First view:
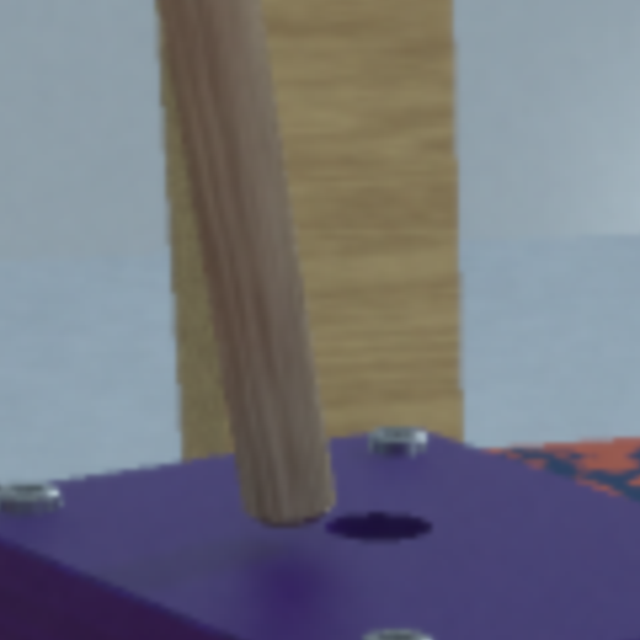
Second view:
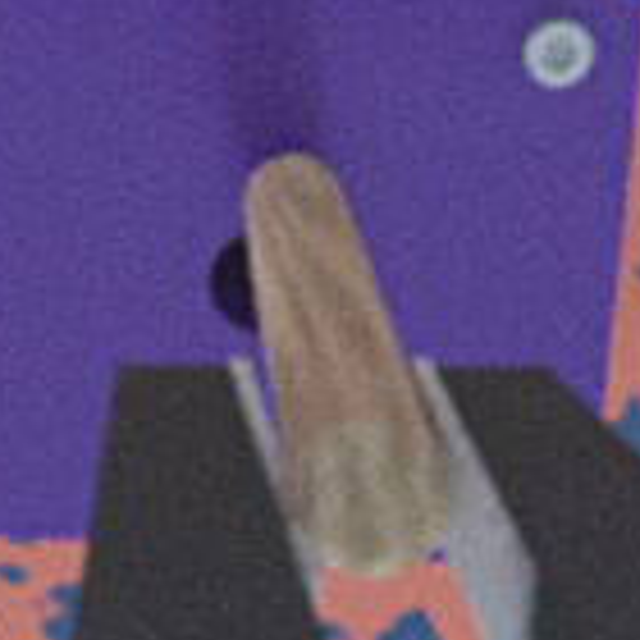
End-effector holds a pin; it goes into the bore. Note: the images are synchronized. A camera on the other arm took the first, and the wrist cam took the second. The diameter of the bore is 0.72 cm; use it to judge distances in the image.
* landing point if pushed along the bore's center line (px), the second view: (290, 194)
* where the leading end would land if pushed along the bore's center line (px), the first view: (292, 536)
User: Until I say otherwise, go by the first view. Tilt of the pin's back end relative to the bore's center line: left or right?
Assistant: left
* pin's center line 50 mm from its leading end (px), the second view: (337, 373)
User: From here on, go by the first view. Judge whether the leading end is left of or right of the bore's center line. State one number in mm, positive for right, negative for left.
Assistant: -5.7
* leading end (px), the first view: (291, 515)
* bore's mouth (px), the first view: (379, 526)
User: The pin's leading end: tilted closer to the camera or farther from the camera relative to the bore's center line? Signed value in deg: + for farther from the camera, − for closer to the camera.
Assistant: 8
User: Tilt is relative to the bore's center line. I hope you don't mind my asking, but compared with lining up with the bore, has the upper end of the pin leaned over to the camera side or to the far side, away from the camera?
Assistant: Camera side
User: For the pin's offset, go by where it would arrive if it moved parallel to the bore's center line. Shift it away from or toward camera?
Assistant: Away
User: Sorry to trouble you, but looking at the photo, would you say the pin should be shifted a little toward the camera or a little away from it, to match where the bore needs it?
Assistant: away
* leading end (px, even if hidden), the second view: (292, 200)
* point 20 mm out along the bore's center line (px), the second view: (291, 402)
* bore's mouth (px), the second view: (264, 282)
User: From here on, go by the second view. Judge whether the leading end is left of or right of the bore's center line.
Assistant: right
